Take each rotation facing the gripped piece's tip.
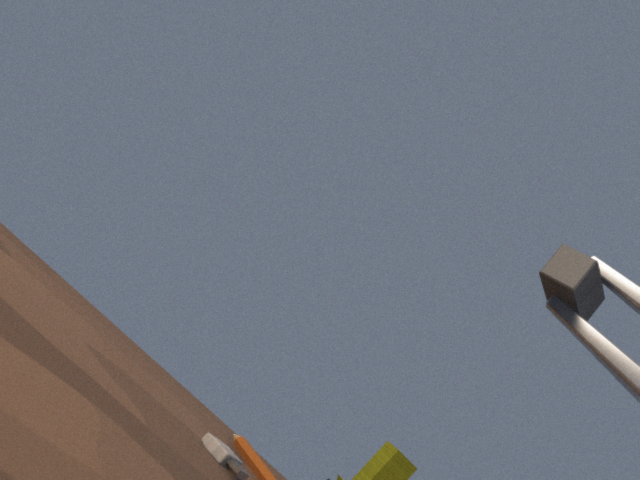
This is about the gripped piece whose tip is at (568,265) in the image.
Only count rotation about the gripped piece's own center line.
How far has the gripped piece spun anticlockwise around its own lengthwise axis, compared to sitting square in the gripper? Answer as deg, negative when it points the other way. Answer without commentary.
7
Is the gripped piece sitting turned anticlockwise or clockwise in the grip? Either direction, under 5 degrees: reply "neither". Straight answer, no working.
anticlockwise
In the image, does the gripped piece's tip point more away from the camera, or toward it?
toward
